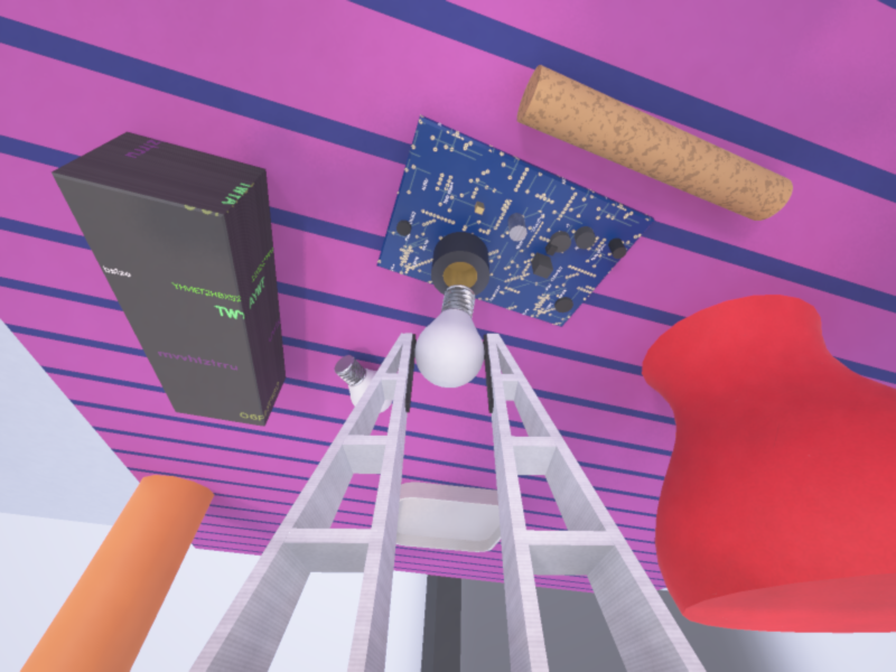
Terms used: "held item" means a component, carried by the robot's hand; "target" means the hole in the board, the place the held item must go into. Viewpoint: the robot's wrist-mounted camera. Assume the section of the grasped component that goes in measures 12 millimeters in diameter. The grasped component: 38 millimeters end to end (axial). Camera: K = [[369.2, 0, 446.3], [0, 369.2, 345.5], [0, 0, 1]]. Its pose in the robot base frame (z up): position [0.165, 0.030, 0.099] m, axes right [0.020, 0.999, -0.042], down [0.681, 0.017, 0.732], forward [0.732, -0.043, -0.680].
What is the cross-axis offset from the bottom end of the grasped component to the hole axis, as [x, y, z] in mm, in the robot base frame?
[-6.7, -0.1, 0.0]
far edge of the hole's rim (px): [459, 289]
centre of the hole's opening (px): [460, 276]

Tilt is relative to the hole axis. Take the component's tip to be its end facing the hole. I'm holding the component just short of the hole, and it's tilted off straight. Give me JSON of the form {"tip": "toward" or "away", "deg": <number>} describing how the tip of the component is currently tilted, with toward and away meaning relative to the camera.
{"tip": "toward", "deg": 11}
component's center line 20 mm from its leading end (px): [452, 337]

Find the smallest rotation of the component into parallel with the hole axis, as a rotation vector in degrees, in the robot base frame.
[-7, -11, 0]

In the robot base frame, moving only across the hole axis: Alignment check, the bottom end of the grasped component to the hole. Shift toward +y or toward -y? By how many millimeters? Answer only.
0.1 mm -y
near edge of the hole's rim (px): [460, 261]
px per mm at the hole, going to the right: 2.7

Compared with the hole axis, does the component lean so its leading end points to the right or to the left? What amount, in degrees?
7° right

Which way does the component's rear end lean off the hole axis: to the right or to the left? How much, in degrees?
7° left
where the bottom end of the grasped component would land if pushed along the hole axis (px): [460, 290]

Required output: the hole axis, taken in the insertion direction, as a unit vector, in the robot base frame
[0.00, 0.00, -1.00]
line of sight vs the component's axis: 51°
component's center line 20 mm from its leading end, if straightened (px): [459, 331]
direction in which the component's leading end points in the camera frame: [0.16, -0.84, 0.52]
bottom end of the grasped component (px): [460, 294]

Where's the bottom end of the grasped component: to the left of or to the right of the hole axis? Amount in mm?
0.2 mm right

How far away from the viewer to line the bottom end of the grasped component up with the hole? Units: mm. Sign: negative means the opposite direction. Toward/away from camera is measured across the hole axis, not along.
-6.7

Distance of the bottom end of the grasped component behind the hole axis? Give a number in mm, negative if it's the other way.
6.7
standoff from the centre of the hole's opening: 2.3 mm
